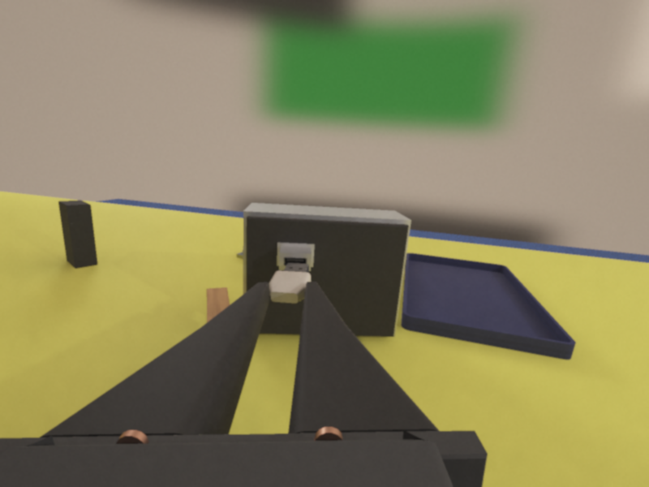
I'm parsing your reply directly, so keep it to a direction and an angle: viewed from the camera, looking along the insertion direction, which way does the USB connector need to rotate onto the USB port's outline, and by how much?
clockwise 5°

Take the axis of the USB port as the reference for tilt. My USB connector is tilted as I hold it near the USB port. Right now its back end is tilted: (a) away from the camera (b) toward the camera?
a

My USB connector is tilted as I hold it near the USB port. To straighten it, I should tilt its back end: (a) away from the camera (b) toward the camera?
b

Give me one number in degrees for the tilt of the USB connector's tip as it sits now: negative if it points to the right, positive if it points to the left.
-12°

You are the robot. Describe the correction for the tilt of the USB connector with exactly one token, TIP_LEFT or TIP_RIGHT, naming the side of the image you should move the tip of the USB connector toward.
TIP_LEFT

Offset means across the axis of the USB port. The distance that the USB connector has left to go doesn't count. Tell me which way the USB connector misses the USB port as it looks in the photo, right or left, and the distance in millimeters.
Right, 1.9 millimeters

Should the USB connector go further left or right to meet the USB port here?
left

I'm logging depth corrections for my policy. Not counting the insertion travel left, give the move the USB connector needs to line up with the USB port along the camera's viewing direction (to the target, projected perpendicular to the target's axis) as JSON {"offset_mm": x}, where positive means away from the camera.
{"offset_mm": -1.9}

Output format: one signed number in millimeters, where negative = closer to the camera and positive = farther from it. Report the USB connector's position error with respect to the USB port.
1.9

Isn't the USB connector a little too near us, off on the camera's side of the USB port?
No
